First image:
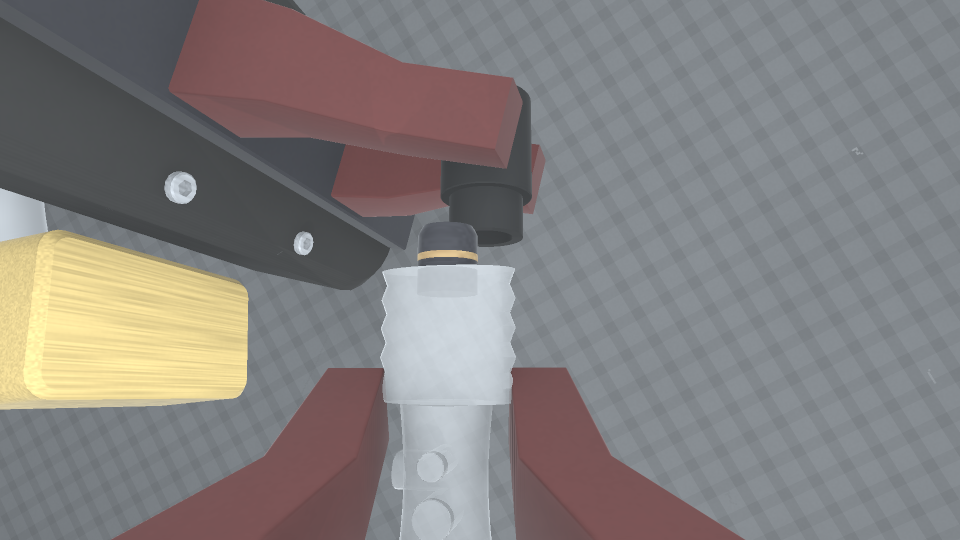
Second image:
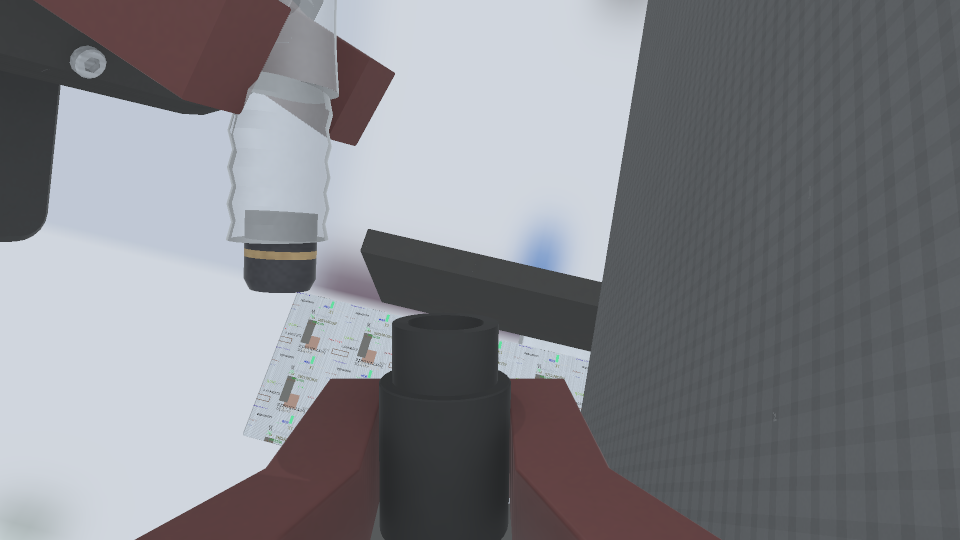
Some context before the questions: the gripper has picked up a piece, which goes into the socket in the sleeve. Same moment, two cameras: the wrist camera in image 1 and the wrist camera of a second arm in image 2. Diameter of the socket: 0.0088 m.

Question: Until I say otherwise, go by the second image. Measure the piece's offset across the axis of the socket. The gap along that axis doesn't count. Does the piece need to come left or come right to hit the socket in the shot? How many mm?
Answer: Right, 18.4 mm
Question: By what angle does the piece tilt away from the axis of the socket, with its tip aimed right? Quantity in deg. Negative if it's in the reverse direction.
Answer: -3
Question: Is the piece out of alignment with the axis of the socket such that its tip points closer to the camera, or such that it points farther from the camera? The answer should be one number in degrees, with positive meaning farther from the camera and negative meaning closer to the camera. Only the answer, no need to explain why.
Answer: 1
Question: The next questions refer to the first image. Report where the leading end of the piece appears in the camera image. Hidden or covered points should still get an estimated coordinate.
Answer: [447, 227]
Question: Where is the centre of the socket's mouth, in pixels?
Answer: [485, 237]
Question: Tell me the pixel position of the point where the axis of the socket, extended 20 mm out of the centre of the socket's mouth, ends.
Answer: [485, 362]
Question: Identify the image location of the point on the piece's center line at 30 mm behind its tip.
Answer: [446, 470]
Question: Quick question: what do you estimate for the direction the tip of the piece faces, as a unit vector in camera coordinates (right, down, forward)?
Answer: [0.00, -0.99, 0.16]
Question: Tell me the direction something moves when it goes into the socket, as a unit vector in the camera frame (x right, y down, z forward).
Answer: [0.01, -0.98, 0.21]
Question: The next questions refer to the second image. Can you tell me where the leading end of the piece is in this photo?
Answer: [280, 288]
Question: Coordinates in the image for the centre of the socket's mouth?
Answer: [445, 322]
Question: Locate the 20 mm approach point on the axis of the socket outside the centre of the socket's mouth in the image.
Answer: [447, 143]
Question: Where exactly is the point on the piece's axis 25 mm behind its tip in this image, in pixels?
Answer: [286, 61]
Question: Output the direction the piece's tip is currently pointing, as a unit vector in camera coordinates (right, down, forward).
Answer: [-0.06, 0.99, 0.10]
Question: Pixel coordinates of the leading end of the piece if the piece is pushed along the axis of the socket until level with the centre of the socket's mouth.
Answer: [280, 320]
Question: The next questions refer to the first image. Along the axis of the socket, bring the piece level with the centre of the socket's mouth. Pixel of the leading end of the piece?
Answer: [448, 201]
